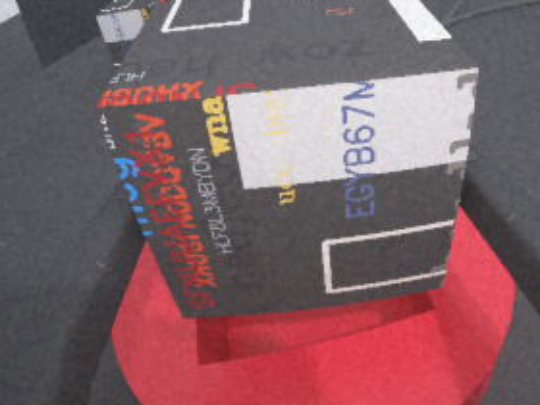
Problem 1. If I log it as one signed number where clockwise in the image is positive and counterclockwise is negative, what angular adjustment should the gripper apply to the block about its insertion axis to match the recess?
-5°
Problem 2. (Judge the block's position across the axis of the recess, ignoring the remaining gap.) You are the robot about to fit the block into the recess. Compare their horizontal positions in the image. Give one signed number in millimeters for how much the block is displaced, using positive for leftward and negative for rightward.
-4 mm
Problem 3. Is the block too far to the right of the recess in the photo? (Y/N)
Y
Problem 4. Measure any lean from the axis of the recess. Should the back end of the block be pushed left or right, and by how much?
Left, 6°
